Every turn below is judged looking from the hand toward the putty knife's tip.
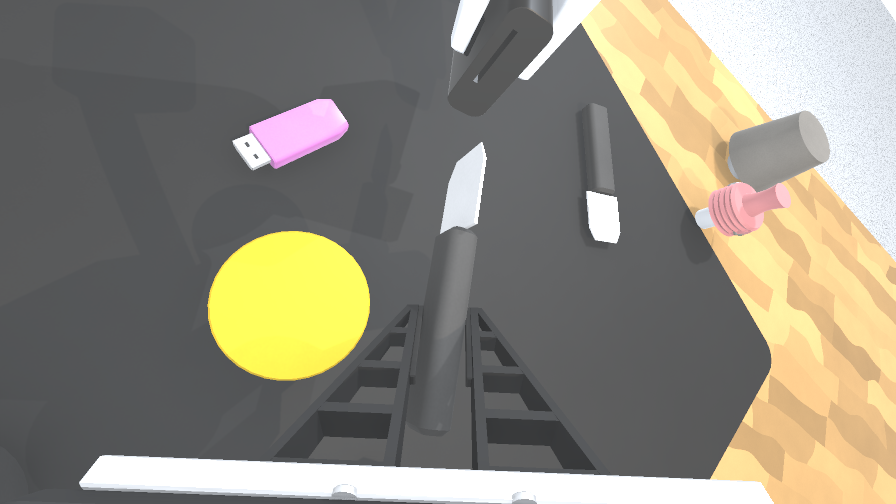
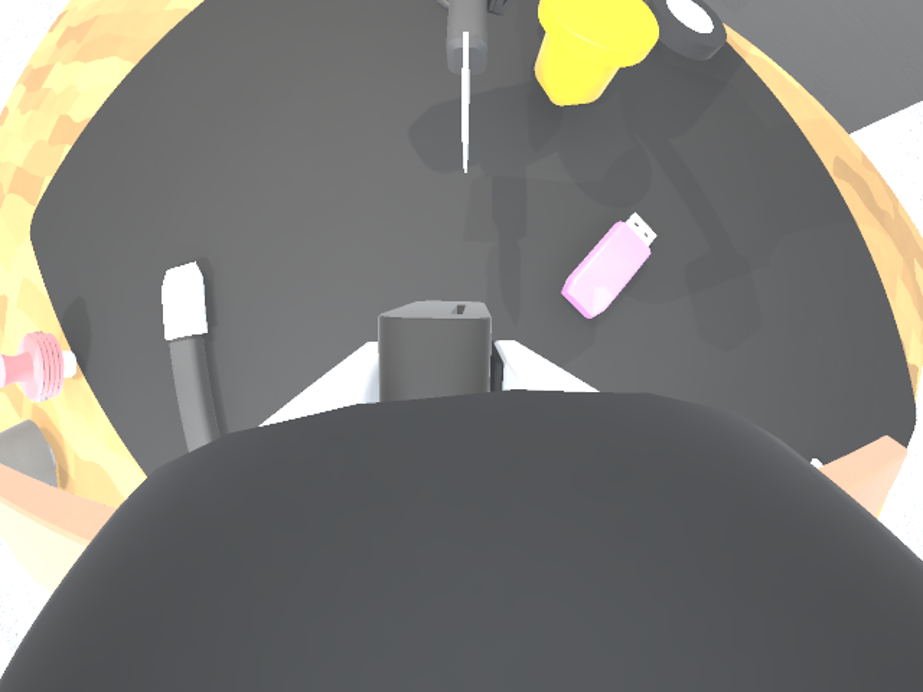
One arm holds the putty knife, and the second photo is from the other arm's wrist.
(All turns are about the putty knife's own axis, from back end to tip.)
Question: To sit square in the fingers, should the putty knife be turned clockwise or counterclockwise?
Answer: counterclockwise

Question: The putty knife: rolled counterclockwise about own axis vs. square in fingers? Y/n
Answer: no
